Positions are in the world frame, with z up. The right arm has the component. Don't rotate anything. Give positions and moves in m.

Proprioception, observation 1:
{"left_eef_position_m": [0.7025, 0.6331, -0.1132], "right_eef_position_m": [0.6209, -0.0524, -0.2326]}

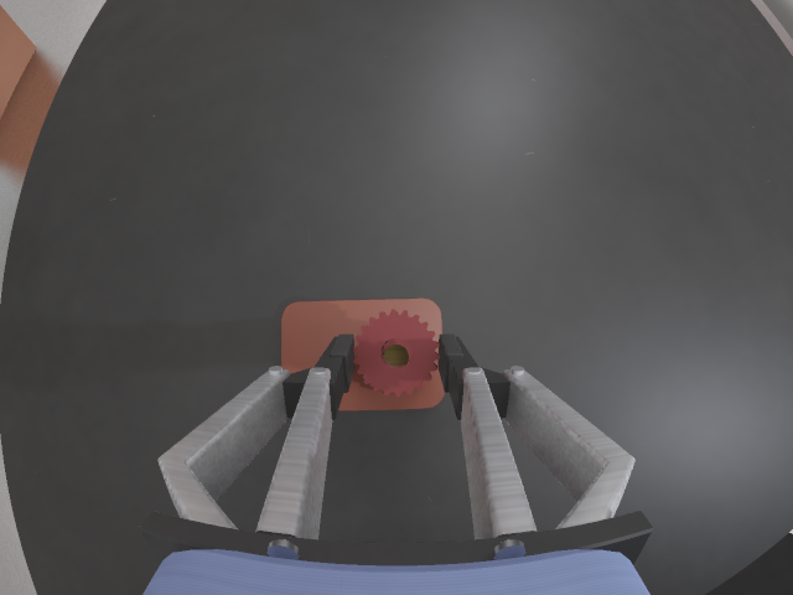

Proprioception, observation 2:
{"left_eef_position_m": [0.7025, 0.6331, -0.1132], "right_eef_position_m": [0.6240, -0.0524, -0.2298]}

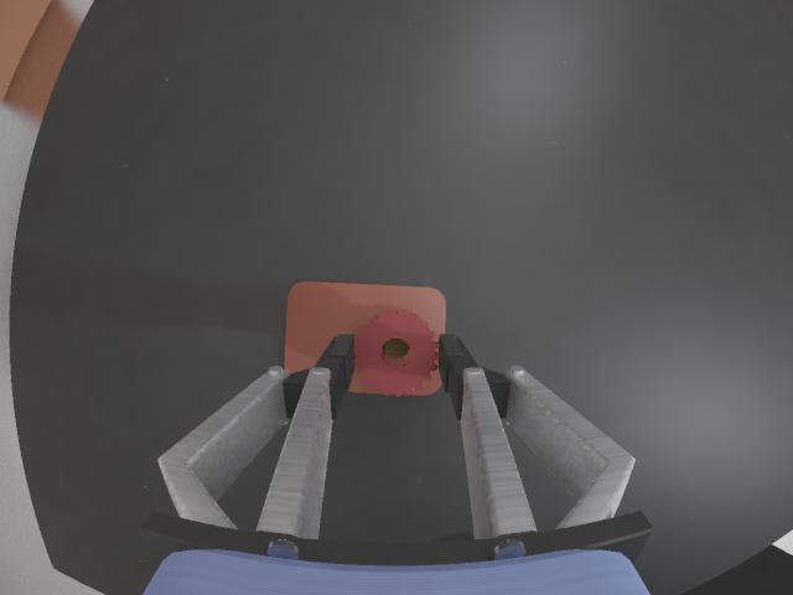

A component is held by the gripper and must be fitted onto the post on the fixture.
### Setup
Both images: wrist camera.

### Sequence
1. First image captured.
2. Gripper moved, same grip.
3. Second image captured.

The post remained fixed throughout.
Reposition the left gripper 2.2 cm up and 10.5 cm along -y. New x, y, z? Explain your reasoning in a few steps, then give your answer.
Now at [0.7025, 0.6331, -0.1132]
Move by [0.0000, -0.1050, 0.0220]
x: 0.7025 + 0.0000 = 0.7025
y: 0.6331 - 0.1050 = 0.5281
z: -0.1132 + 0.0220 = -0.0912
Answer: [0.7025, 0.5281, -0.0912]
